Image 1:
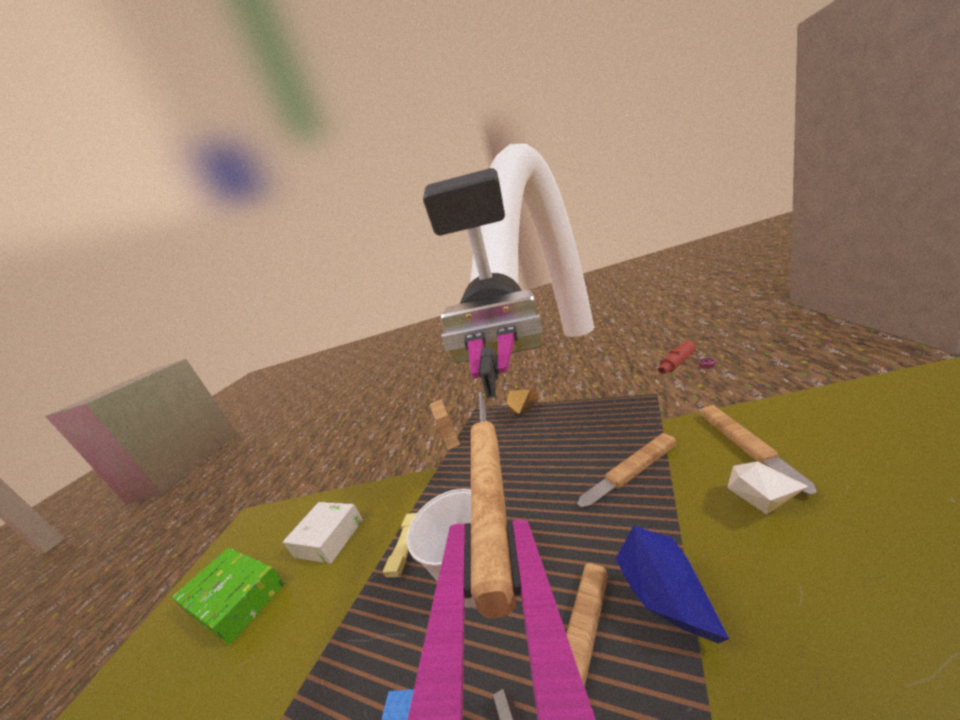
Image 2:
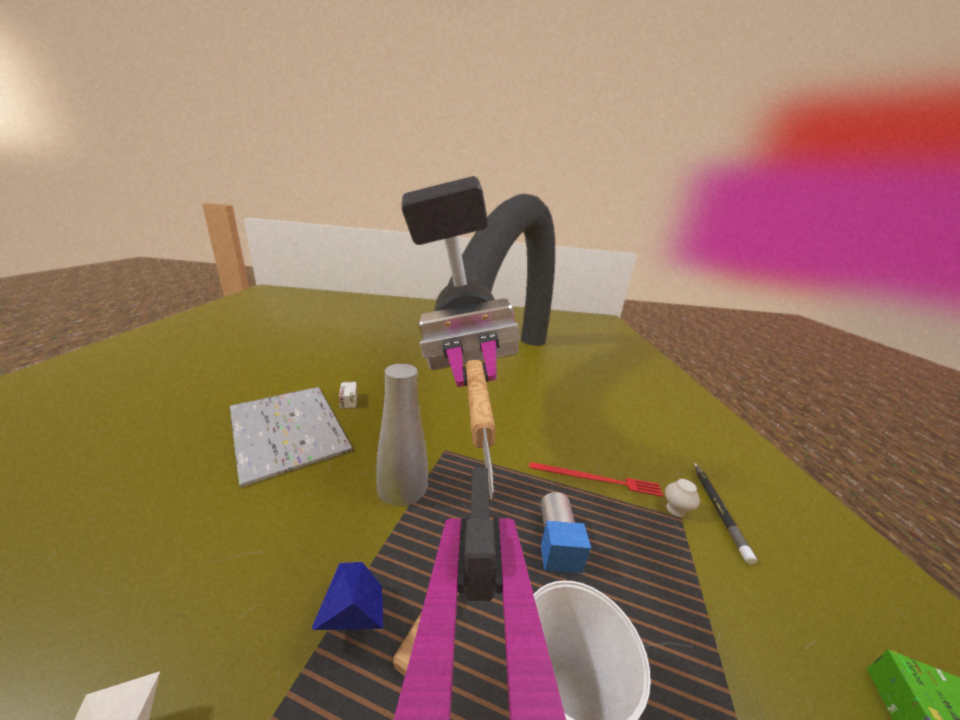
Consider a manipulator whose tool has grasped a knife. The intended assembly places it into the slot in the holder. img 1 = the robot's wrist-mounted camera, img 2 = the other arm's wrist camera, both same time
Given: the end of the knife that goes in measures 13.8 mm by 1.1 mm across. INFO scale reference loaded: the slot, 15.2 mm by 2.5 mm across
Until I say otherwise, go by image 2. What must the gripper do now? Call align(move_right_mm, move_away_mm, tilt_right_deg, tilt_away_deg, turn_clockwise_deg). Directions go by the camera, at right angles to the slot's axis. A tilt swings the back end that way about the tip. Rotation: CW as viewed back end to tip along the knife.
align(-5.3, -6.6, 4, 0, 0)

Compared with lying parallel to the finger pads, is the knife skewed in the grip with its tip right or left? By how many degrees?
0.0°

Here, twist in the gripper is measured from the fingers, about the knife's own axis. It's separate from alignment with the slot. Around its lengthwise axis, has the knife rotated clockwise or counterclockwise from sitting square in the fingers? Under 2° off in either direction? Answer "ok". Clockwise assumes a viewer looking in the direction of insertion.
Counterclockwise
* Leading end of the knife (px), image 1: x=482, y=395
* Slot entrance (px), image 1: x=488, y=385
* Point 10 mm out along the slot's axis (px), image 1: x=487, y=393
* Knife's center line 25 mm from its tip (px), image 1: x=483, y=416
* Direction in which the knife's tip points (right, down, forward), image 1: [-0.02, -0.39, 0.92]
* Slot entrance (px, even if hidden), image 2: x=479, y=485
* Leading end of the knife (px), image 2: x=492, y=496
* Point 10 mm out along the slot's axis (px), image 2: x=479, y=468
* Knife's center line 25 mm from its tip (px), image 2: x=487, y=457
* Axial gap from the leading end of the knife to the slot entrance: 0.2 mm
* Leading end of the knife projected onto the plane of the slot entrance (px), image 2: x=492, y=497
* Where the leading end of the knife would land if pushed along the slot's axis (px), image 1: x=482, y=395

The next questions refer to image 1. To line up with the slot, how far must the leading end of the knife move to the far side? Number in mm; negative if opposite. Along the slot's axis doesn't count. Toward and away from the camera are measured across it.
-7.7
